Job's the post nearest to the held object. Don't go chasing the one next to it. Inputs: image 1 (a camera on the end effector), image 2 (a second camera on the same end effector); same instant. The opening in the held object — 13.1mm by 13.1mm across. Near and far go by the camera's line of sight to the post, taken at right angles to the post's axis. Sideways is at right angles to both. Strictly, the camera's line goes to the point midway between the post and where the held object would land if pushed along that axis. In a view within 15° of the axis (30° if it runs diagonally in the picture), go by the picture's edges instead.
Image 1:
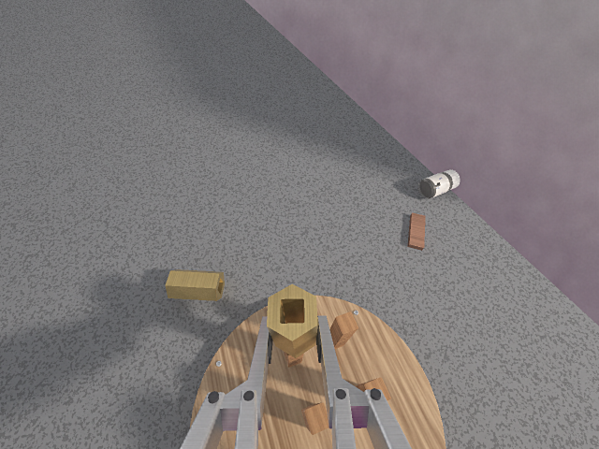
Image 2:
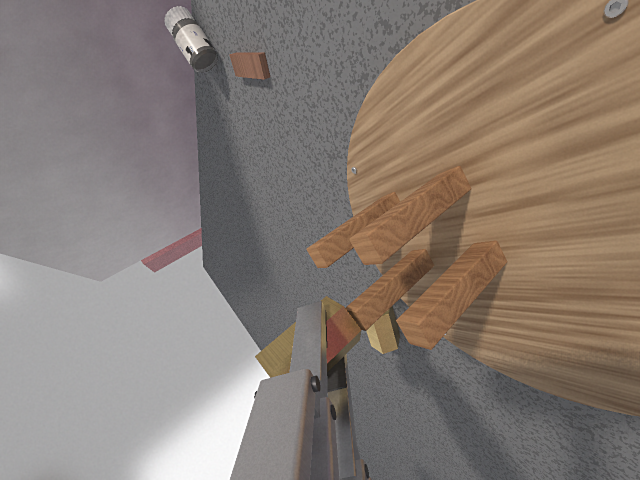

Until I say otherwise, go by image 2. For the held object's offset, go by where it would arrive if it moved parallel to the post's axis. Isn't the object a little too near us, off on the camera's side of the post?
No

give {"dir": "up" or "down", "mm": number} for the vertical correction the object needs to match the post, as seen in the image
{"dir": "down", "mm": 4.7}

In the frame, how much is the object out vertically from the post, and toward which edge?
4.7 mm, toward the top edge

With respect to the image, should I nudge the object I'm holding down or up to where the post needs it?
down

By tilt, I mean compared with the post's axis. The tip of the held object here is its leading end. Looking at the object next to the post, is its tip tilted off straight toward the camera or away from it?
Its tip is tilted off toward the camera.

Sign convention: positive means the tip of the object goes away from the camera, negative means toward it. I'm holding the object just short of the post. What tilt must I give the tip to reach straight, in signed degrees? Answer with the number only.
3.1

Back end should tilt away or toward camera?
toward
